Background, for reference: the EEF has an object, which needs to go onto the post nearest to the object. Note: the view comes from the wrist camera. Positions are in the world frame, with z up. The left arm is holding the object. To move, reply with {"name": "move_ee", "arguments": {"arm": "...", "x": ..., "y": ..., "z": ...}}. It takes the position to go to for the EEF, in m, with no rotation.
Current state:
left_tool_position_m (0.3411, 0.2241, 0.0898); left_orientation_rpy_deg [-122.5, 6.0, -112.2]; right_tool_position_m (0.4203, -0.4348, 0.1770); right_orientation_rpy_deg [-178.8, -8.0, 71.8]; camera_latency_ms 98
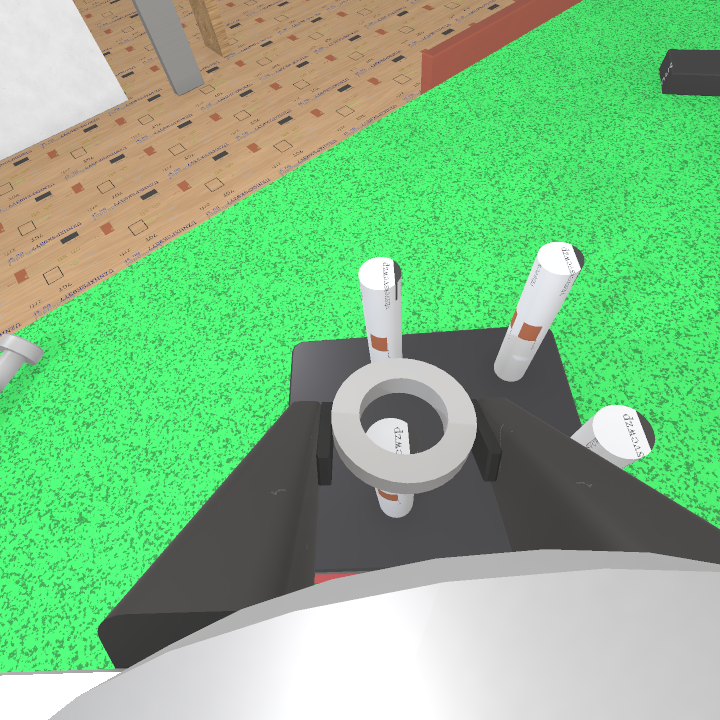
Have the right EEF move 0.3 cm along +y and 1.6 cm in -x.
{"name": "move_ee", "arguments": {"arm": "right", "x": 0.4043, "y": -0.4318, "z": 0.1770}}
